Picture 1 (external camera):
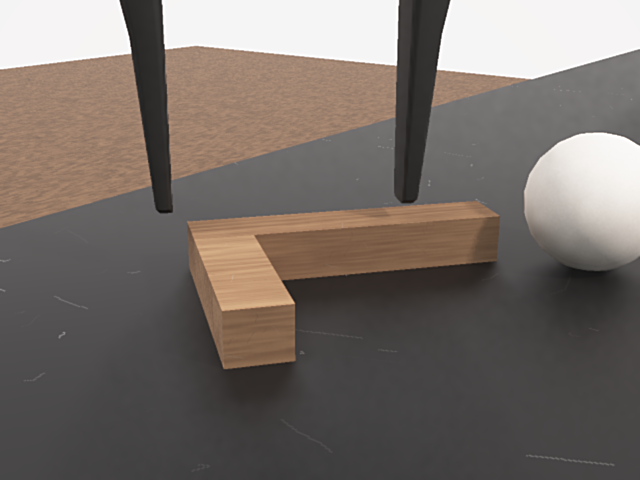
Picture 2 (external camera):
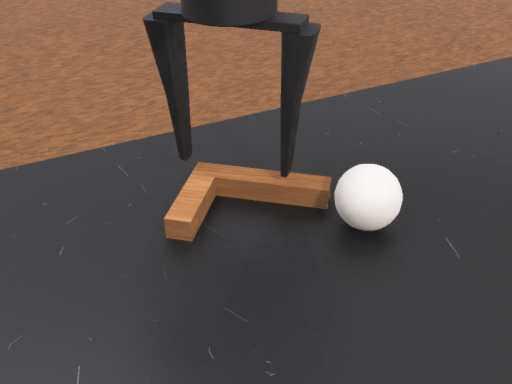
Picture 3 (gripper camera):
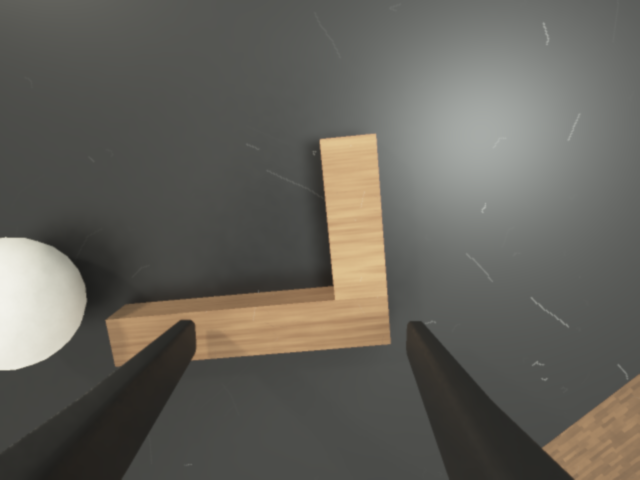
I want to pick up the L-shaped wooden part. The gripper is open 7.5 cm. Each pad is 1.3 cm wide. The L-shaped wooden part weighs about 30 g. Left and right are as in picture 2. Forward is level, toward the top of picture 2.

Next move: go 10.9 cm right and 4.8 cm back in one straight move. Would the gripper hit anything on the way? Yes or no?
Yes
